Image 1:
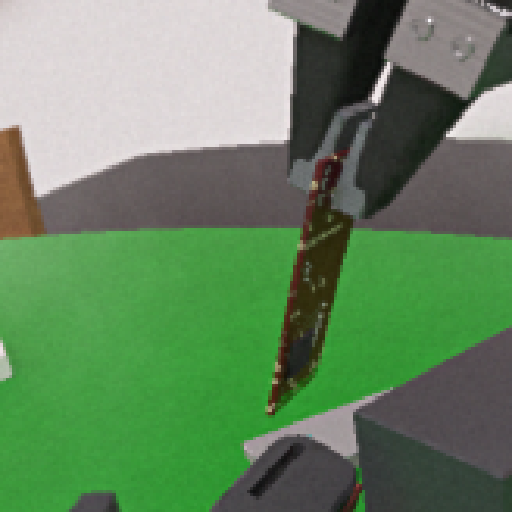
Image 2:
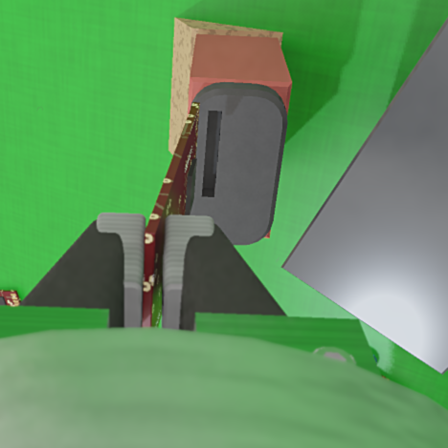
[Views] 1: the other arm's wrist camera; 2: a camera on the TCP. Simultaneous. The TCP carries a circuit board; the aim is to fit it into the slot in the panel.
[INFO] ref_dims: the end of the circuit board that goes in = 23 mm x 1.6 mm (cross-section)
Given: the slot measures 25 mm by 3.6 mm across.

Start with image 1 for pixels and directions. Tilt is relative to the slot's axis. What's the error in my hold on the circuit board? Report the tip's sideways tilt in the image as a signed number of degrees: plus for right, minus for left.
3°

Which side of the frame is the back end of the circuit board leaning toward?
Left

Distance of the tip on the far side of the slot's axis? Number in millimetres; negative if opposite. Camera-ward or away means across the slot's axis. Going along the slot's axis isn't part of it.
9.7

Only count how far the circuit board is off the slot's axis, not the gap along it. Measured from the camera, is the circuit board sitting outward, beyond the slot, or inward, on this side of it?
Outward

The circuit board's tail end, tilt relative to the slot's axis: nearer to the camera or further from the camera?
Further

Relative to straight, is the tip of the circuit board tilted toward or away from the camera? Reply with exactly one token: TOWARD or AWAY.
TOWARD
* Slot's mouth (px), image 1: (277, 468)
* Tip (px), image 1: (292, 394)
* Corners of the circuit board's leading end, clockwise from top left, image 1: (266, 415), (311, 374), (316, 376), (271, 417)
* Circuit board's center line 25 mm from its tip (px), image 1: (309, 312)
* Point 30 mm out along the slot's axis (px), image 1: (302, 382)
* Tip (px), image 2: (193, 148)
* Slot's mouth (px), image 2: (211, 155)
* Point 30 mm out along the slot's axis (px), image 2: (209, 205)
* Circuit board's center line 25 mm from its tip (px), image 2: (180, 190)
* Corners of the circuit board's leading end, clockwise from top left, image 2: (193, 101), (200, 102), (193, 192), (187, 192)
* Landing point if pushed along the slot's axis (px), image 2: (195, 124)
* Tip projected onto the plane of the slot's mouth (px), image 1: (279, 443)
